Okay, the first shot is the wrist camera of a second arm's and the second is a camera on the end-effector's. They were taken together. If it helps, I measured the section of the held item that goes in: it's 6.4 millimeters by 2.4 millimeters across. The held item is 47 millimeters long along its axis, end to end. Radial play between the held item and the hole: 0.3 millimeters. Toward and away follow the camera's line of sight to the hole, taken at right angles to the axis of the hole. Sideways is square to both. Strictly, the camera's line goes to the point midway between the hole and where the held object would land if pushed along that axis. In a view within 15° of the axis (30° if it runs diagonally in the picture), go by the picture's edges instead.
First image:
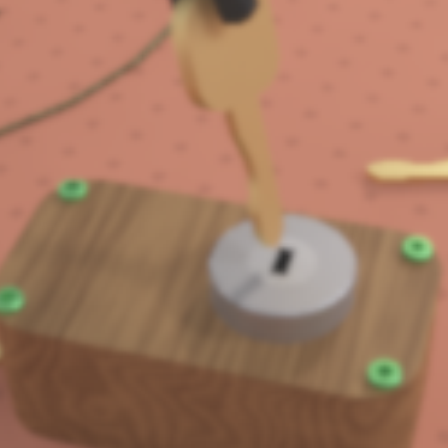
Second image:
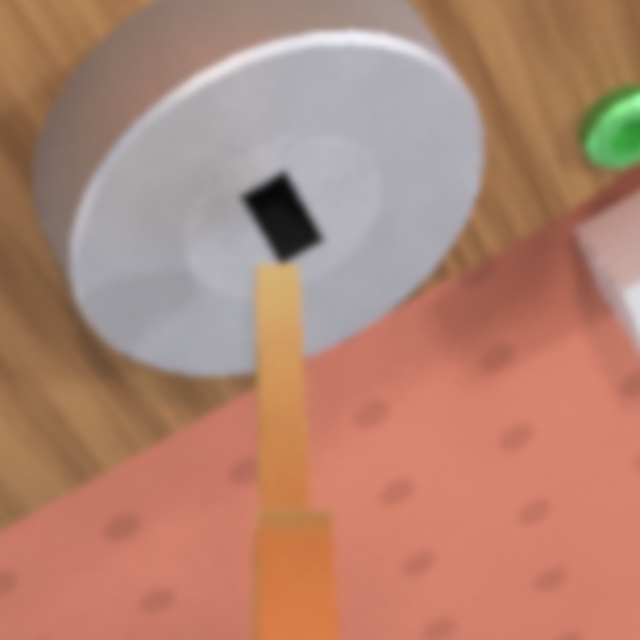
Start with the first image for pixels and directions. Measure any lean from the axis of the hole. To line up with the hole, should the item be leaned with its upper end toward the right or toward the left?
Its upper end should be leaned toward the right.
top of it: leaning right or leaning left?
left
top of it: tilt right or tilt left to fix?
right
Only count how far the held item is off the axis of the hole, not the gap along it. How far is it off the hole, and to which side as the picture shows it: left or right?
2.0 mm to the left
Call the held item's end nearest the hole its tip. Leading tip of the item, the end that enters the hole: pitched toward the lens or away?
Toward the lens
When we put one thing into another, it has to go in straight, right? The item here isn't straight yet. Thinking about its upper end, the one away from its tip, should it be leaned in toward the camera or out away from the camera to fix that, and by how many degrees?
In toward the camera, 18 degrees.
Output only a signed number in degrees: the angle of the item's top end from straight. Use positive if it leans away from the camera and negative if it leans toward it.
18
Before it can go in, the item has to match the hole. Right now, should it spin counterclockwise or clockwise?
counterclockwise
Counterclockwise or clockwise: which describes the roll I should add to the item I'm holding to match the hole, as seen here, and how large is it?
Counterclockwise, 24°.
